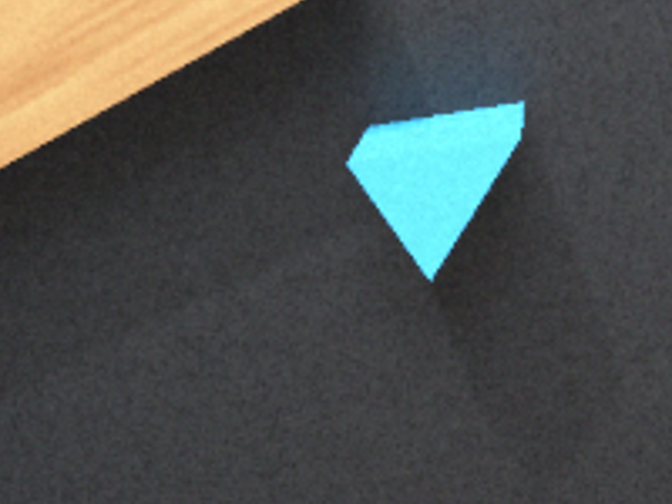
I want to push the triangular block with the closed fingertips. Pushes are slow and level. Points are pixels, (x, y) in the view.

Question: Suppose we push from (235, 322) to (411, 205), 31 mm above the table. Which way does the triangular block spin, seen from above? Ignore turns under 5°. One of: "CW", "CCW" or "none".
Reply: none
